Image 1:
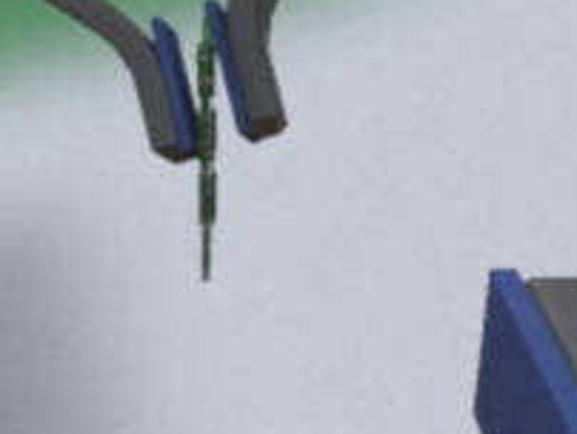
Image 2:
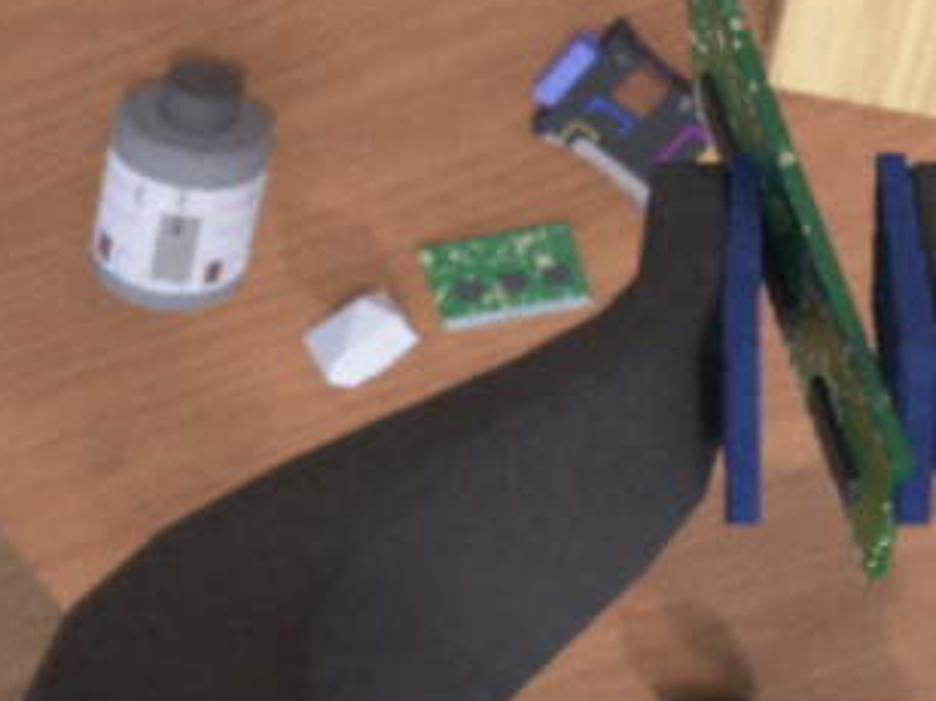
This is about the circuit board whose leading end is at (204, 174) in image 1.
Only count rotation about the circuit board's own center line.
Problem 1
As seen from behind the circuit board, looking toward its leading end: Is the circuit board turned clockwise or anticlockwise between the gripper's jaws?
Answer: Anticlockwise
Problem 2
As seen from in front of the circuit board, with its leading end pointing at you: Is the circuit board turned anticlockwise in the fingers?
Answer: No
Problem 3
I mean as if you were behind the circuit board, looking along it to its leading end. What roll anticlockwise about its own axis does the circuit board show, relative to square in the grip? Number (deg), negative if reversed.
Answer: 18
